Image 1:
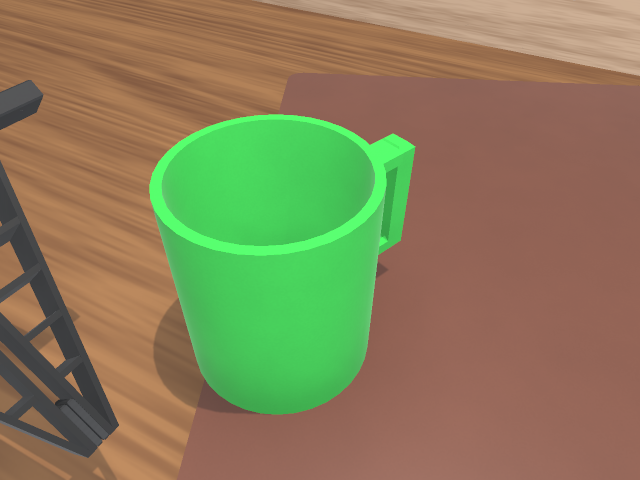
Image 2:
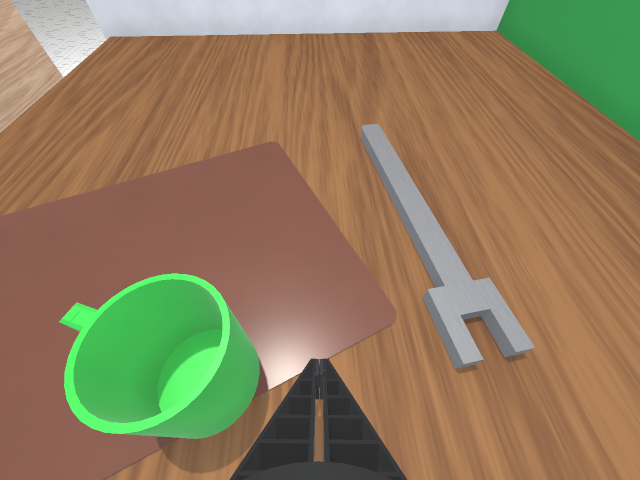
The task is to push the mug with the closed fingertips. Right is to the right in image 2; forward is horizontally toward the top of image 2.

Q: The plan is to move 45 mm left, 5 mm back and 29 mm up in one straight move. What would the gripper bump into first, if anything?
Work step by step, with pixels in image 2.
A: Path of the gripper's tip: (319, 370) to (226, 369)
Height above the table: 41 mm to 71 mm
After 44 mm, a finger hits the mug at (222, 367).
Answer: The mug
